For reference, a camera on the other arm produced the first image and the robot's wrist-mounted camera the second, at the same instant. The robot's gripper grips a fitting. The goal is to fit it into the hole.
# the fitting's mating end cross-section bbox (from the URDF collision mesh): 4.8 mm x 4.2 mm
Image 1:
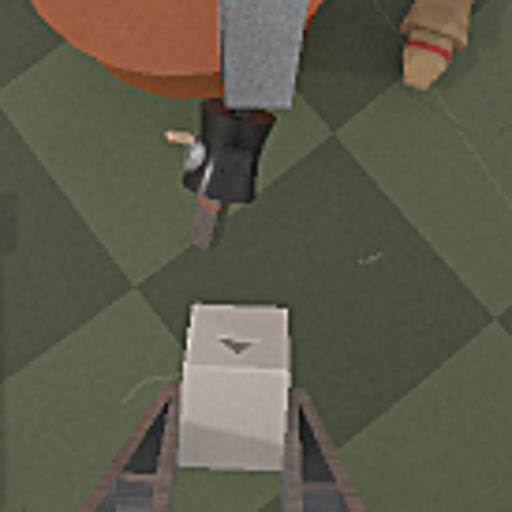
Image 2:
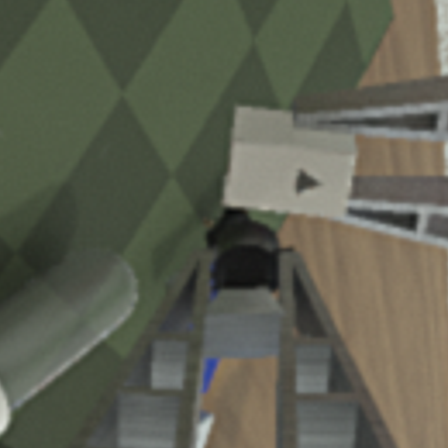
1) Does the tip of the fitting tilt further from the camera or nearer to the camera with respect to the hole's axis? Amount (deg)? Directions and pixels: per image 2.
further, 10.4°

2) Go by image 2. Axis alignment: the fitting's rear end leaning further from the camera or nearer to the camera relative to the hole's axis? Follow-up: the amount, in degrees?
nearer, 10.4°

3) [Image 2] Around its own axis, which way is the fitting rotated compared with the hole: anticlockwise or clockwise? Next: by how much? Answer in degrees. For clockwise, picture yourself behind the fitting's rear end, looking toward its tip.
Can't tell exactly from this view: somewhere between 1.0° clockwise and 30.0° anticlockwise. A closer look or another angle would help.

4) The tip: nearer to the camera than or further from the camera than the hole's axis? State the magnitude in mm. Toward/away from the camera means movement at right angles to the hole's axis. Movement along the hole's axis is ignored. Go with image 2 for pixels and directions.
further, 4.8 mm

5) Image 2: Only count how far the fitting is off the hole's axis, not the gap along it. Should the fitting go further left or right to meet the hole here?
right

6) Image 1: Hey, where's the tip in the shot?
[204, 245]

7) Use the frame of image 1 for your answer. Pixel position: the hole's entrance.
[238, 343]

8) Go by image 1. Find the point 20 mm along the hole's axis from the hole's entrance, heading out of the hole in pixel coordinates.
[246, 212]

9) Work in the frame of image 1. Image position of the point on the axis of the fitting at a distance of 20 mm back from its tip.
[236, 117]

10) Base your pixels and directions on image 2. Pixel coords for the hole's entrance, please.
[305, 182]

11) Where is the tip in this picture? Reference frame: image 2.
[249, 232]

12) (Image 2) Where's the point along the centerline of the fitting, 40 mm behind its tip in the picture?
[243, 320]

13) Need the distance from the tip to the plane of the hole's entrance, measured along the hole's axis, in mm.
11.4 mm

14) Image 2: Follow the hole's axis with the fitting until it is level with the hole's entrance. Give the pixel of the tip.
[252, 203]

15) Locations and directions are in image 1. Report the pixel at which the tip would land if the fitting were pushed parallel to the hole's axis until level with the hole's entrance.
[200, 316]
